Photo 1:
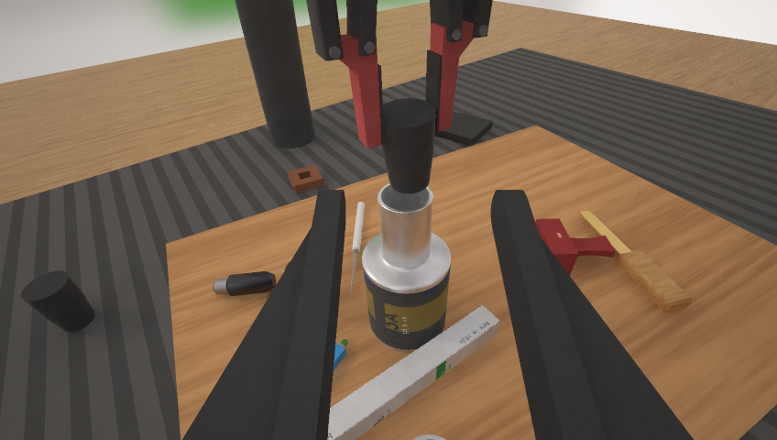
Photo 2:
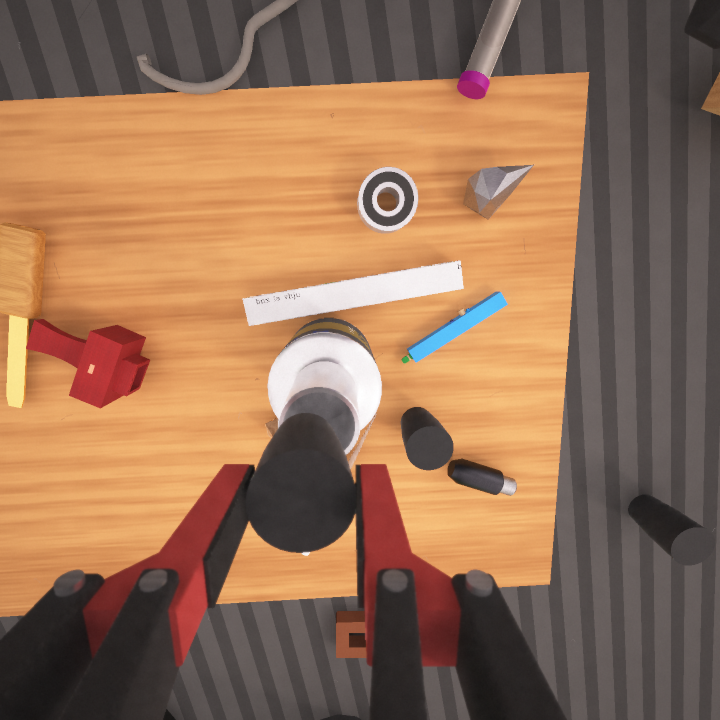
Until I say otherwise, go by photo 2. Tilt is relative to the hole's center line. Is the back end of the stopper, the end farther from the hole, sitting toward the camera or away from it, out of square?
Toward the camera

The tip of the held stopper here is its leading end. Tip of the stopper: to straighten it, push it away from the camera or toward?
Toward

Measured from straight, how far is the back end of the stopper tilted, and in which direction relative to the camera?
4.7°, toward the camera

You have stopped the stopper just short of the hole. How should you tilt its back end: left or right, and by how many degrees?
Left, 3.5°

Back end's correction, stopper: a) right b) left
b

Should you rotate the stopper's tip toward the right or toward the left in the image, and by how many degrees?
Toward the right, 3.5°

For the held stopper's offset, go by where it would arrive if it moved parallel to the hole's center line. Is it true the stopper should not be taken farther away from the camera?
Yes

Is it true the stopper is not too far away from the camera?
No

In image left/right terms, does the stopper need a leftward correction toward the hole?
No

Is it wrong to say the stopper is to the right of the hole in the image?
Yes
